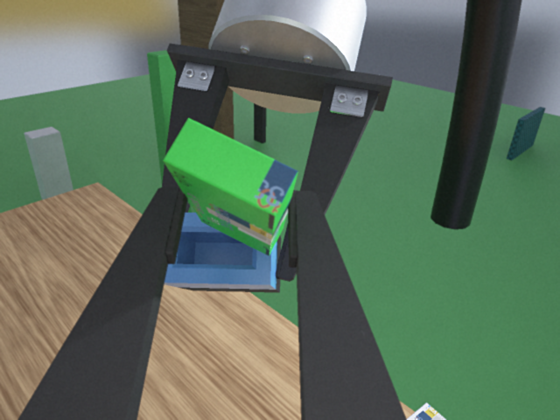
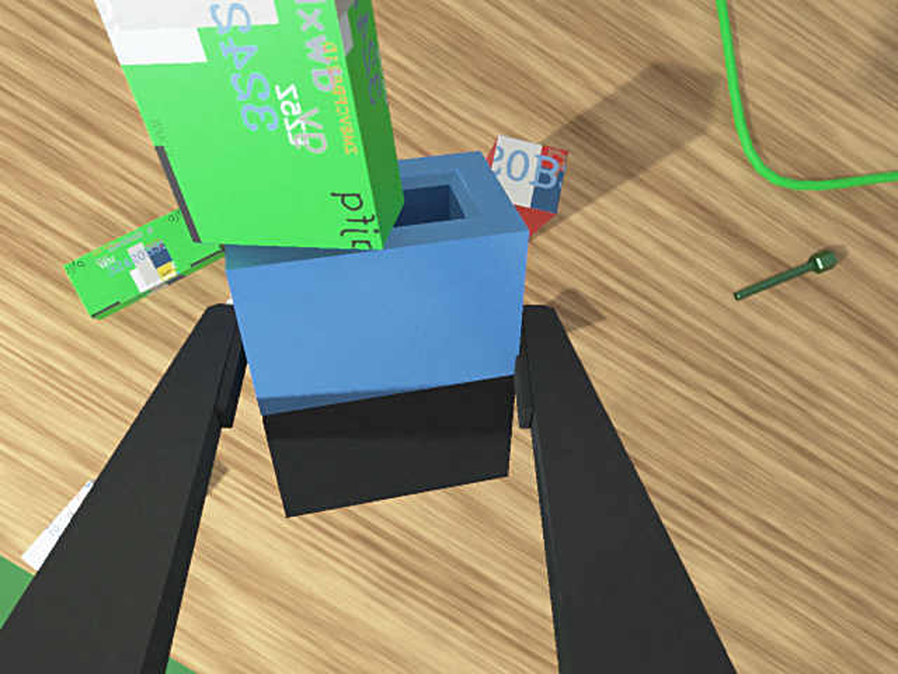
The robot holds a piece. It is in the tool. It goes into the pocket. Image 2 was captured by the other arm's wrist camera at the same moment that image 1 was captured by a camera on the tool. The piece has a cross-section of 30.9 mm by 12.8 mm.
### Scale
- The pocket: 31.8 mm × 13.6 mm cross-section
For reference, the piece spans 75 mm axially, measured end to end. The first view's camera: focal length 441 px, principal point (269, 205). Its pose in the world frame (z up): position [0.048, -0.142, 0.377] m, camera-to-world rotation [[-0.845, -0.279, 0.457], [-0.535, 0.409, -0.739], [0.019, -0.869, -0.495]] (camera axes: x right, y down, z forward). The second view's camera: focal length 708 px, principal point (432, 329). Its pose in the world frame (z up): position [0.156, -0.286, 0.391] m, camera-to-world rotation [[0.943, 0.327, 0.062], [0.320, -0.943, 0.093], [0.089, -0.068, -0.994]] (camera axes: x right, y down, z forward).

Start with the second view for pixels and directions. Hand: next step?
Swing the piece's back end 6 degrees right, pivoting on its tip. Twist it 25 degrees counterclockwise, as seen from its back end. Shift the piece 1.1 cm right and 0.9 cm to the far side. Then push it straight in.
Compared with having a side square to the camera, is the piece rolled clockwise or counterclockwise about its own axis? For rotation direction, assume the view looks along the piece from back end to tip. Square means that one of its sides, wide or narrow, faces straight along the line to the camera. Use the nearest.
clockwise
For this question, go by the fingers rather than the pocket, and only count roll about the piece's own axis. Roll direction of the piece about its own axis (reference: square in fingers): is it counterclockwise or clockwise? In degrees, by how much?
25 degrees clockwise
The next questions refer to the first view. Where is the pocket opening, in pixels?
(214, 247)
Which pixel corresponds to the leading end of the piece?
(242, 225)
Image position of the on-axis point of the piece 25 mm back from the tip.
(239, 211)
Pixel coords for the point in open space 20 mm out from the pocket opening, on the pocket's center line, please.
(203, 239)
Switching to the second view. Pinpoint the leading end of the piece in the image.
(300, 224)
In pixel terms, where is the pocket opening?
(368, 203)
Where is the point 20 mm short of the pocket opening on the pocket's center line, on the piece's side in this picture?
(359, 87)
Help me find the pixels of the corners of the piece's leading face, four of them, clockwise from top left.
(230, 202), (401, 205), (381, 249), (197, 243)
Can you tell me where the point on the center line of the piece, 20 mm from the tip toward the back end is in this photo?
(265, 101)
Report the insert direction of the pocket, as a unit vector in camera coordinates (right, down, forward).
[0.01, 0.77, 0.64]
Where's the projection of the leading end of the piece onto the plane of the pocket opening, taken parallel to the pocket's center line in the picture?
(302, 239)
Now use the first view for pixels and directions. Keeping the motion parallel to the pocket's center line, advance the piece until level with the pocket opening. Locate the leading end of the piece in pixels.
(243, 226)
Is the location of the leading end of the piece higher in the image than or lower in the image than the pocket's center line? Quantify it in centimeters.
0.9 cm higher
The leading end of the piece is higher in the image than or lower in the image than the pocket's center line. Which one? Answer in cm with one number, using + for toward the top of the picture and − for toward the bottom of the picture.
0.9
